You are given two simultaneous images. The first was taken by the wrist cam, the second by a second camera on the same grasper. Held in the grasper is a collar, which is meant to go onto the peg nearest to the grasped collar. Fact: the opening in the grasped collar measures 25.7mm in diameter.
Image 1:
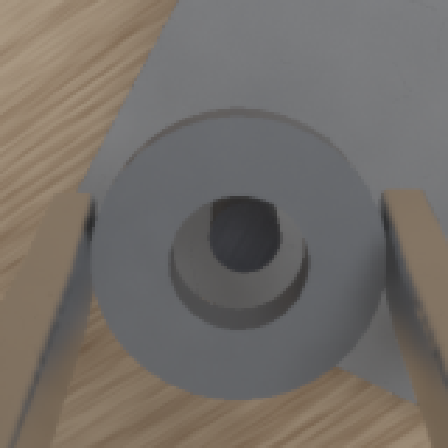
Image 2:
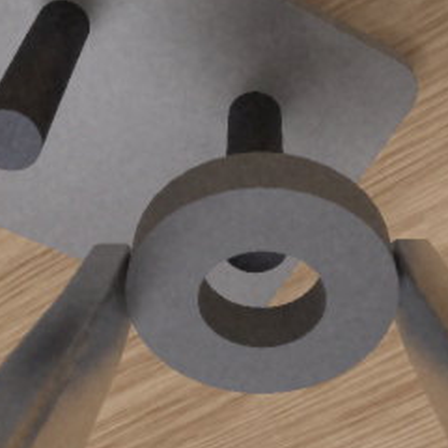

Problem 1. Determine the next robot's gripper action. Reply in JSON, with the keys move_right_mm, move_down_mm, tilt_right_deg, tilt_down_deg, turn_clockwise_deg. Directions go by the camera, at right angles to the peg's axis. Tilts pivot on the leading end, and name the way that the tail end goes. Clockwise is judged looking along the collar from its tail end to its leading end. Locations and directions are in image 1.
{"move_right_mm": 1.3, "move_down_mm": -0.3, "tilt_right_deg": 0, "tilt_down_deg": 0, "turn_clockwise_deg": 0}
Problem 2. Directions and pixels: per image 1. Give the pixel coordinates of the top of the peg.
[245, 238]
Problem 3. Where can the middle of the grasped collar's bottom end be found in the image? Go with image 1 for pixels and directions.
[238, 246]
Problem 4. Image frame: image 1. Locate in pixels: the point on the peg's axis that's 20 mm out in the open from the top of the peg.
[246, 265]
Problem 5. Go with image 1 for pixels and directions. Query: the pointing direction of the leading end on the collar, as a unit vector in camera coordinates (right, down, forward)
[0.01, -0.10, 1.00]
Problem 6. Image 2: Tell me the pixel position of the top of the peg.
[255, 247]
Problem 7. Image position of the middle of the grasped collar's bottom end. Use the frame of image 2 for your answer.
[261, 262]
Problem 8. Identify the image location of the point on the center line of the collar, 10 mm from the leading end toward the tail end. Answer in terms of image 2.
[262, 293]
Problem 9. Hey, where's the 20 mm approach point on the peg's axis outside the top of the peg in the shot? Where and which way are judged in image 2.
[255, 310]
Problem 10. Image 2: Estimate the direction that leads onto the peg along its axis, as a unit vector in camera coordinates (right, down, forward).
[-0.08, -0.59, 0.81]
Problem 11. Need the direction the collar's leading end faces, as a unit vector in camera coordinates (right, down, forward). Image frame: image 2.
[-0.08, -0.59, 0.81]
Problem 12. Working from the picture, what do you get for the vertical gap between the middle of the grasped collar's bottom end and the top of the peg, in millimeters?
5.4 mm
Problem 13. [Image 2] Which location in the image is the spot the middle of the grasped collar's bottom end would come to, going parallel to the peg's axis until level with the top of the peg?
[261, 246]
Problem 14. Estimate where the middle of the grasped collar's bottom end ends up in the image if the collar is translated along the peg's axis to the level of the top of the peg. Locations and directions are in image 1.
[238, 239]
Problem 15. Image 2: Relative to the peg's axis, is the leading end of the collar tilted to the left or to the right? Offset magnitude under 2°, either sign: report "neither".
neither
